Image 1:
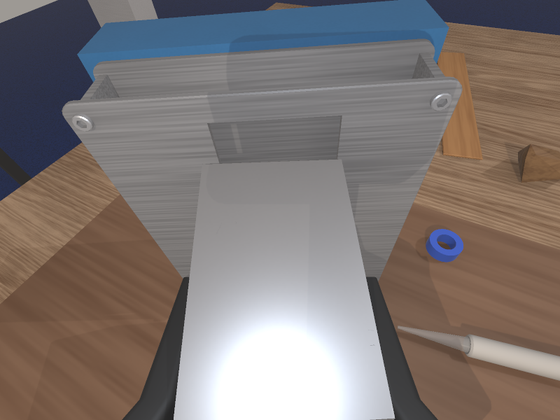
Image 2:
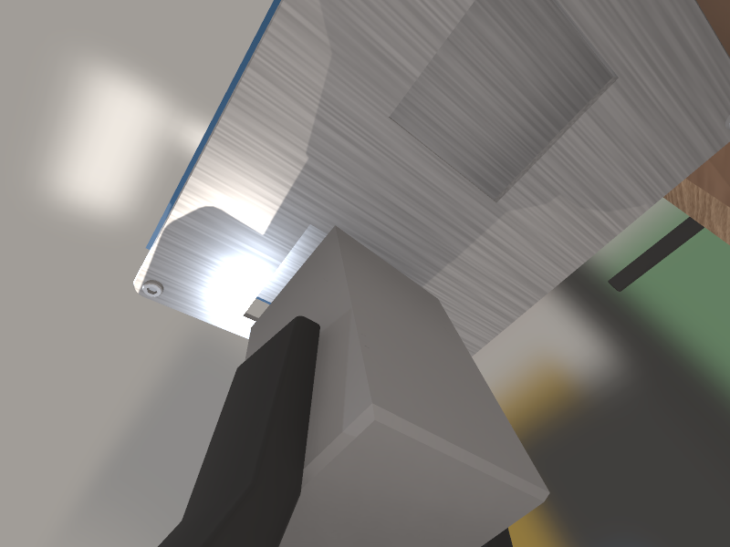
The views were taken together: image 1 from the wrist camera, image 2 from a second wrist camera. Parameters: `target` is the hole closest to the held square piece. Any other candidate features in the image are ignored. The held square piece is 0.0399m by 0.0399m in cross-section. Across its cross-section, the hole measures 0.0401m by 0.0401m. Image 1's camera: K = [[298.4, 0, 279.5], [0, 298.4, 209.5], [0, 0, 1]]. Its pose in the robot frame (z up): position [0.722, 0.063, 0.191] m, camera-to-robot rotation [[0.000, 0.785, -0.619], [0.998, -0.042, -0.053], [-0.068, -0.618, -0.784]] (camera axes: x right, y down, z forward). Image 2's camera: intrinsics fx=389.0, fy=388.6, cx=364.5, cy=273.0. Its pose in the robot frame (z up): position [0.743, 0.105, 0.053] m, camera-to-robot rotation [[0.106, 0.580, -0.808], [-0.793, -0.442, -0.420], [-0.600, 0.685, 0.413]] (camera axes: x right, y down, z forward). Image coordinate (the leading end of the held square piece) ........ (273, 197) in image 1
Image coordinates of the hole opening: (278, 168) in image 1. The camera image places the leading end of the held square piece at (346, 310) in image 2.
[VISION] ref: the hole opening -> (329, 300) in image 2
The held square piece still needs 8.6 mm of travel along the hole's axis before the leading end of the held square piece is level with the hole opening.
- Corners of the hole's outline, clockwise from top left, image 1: (207, 123), (342, 115), (332, 202), (232, 206)
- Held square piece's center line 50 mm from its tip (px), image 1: (280, 358)
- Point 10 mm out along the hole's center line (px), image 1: (278, 189)
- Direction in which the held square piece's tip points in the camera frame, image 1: [-0.05, -0.85, 0.52]
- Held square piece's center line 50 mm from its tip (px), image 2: (372, 457)
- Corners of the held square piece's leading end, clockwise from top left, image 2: (335, 229), (431, 297), (354, 375), (257, 324)
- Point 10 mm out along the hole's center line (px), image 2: (330, 321)
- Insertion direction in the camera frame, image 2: [-0.11, -0.58, 0.81]
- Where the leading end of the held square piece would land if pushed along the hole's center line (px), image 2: (344, 292)
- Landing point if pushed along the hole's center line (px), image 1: (273, 179)
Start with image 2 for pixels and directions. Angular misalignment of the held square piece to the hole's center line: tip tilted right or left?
Left
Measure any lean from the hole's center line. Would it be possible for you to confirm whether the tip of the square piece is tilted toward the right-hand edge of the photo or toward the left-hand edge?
It is tilted toward the left-hand edge.
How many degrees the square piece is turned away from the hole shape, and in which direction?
4° clockwise
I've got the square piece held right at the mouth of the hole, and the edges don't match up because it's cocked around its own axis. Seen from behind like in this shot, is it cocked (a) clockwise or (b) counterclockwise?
a
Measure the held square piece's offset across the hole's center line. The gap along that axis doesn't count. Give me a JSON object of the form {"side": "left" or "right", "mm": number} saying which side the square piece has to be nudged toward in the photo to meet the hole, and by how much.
{"side": "left", "mm": 5.0}
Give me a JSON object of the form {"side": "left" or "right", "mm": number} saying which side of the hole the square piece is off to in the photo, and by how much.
{"side": "right", "mm": 5.0}
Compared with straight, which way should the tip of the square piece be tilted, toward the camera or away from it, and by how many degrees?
Toward the camera, 7°
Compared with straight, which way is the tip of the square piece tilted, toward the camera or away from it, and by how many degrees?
Away from the camera, 7°
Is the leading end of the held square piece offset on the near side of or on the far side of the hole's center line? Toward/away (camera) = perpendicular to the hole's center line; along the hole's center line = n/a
Near side
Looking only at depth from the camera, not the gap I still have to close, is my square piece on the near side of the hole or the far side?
It's on the near side.
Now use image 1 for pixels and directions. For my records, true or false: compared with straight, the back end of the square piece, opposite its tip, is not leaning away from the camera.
False
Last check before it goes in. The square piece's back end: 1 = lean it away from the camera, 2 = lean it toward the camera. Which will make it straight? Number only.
2
